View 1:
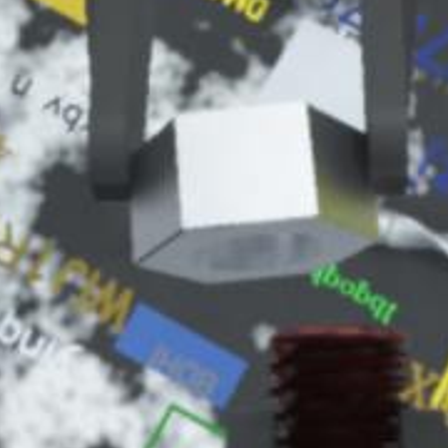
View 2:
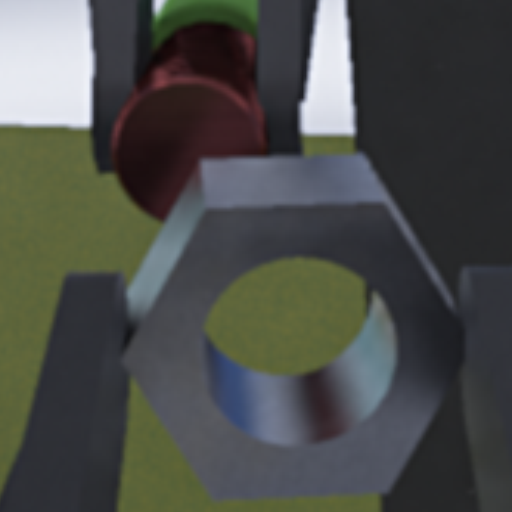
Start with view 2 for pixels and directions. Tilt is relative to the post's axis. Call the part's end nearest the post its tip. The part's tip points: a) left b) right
a
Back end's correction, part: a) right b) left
b
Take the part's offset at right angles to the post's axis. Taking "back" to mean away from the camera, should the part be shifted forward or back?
forward
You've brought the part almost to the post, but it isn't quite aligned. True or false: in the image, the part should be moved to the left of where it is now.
True
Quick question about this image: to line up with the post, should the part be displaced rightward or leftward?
It should be displaced leftward.
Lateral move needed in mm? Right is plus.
-11.3 mm
